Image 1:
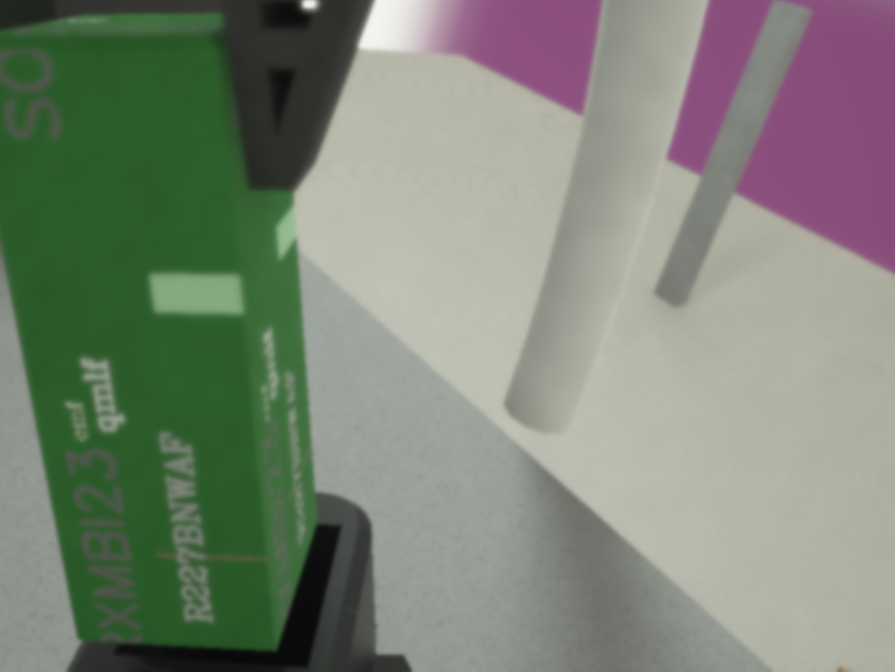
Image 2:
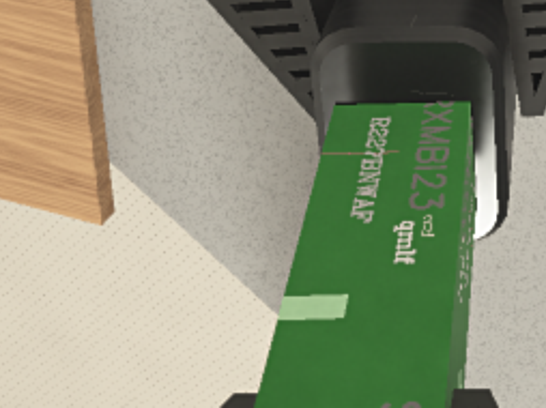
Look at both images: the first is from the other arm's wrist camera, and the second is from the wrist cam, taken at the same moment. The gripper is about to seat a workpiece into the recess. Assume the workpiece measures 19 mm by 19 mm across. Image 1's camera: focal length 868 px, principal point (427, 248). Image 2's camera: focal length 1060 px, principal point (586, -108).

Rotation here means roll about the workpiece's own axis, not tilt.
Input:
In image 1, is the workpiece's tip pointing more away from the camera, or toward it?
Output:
Away
